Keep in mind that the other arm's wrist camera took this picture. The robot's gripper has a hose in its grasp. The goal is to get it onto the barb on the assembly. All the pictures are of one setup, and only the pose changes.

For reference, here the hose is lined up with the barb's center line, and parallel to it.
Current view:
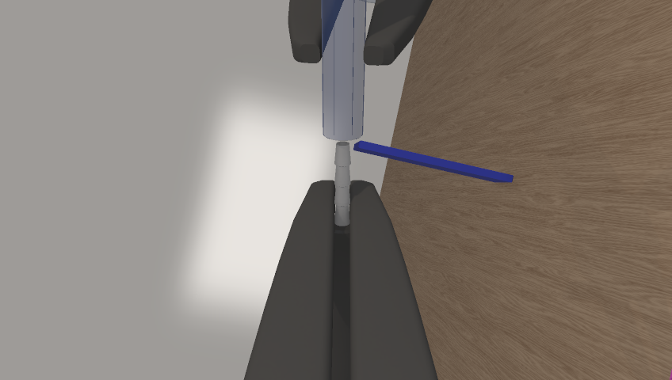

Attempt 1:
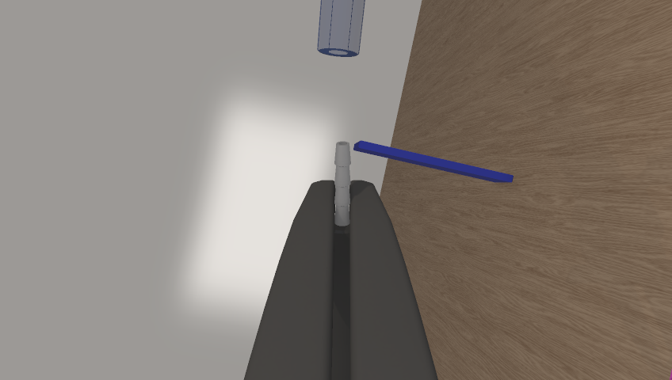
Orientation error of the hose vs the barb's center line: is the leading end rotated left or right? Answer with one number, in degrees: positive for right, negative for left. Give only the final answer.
-5
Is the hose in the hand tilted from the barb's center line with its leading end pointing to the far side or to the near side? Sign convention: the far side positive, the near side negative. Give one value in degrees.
+1
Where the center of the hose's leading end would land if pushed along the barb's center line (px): (337, 139)
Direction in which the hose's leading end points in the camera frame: [-0.09, 0.89, 0.45]

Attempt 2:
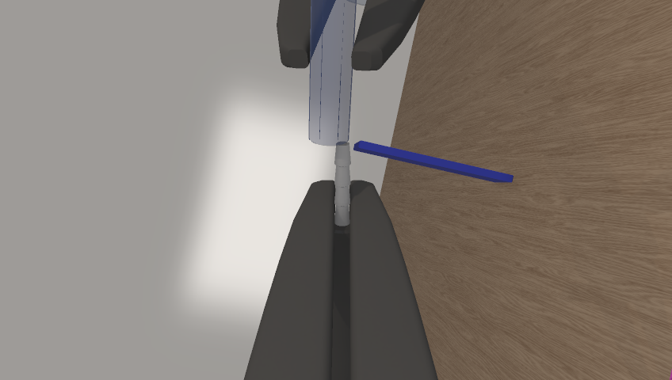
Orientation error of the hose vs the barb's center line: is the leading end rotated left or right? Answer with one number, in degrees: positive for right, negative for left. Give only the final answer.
-2
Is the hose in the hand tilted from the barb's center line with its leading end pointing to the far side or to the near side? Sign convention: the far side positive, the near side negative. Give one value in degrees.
+1
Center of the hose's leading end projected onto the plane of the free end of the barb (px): (328, 144)
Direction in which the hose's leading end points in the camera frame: [-0.04, 0.90, 0.44]

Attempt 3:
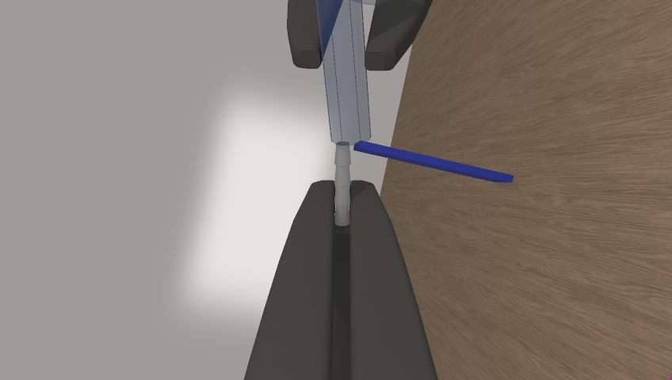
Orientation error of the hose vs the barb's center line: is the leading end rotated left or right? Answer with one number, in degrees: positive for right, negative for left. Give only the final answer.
+5
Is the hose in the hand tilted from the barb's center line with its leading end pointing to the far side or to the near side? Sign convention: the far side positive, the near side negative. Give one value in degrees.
+1
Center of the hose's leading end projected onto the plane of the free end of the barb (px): (350, 144)
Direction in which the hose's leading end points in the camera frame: [0.09, 0.89, 0.44]
